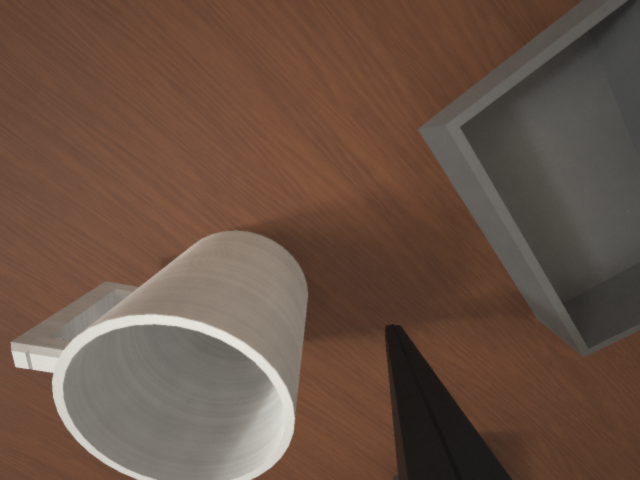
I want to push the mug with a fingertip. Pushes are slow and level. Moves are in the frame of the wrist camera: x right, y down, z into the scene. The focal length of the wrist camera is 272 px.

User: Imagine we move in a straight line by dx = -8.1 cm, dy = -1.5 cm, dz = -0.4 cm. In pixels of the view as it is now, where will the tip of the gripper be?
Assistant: [258, 306]

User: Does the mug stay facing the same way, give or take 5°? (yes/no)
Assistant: yes

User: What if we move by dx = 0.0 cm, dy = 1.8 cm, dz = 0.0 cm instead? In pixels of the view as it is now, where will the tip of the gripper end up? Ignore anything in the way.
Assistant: [392, 357]
